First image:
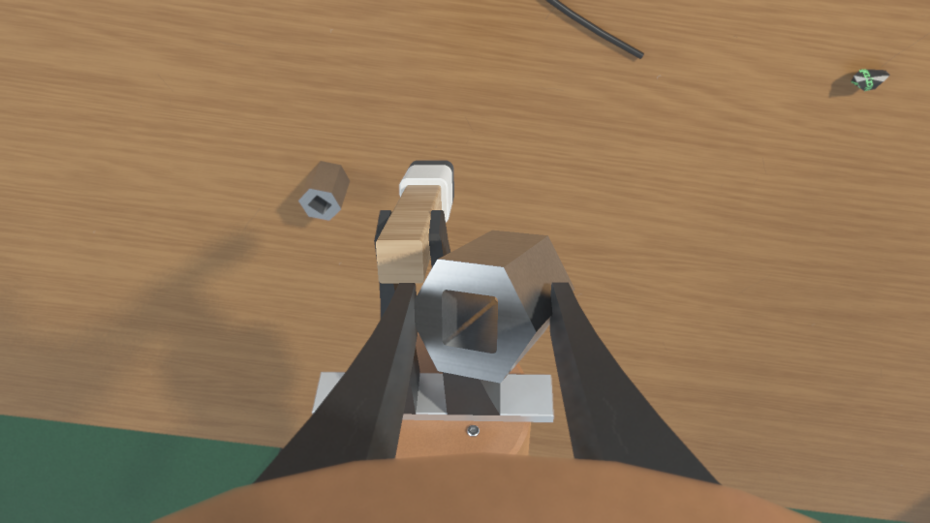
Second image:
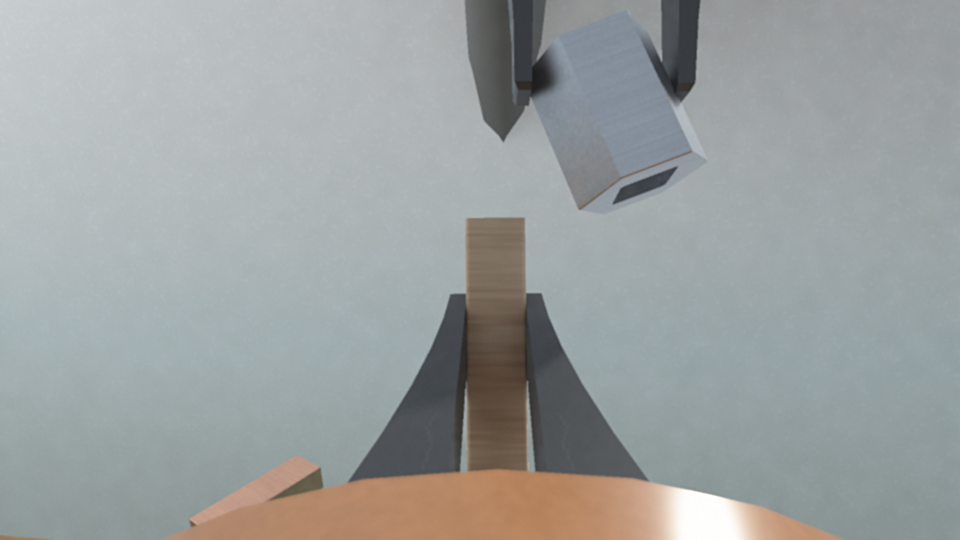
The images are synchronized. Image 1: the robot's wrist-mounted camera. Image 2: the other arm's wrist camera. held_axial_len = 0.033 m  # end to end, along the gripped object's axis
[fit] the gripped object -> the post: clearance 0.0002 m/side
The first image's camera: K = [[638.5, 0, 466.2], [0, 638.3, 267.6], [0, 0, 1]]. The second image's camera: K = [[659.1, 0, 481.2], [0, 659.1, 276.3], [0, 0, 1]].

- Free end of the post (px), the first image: (400, 262)
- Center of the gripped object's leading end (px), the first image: (518, 281)
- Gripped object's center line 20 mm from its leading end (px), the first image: (491, 303)
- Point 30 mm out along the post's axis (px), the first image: (381, 309)
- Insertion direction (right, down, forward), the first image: [0.05, -0.37, 0.93]
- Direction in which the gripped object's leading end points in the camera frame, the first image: [0.39, -0.25, 0.89]
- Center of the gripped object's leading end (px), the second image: (643, 186)
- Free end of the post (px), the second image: (495, 222)
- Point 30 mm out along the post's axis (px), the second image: (493, 89)
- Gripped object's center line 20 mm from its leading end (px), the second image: (608, 106)
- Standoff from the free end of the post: 7 mm
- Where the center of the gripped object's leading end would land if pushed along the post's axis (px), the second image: (644, 218)
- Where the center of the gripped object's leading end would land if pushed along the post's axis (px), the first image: (517, 271)
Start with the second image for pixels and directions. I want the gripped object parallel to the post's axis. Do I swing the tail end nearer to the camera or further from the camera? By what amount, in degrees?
4 degrees nearer
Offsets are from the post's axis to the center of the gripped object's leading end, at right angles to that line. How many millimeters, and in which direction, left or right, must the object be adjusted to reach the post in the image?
32 mm, left
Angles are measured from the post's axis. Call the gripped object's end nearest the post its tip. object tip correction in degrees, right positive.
-21
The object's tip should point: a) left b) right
a
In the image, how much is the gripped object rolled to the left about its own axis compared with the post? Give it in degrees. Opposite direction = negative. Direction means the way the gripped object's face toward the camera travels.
0
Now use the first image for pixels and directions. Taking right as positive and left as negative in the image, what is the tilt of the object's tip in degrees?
21°
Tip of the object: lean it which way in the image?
Left
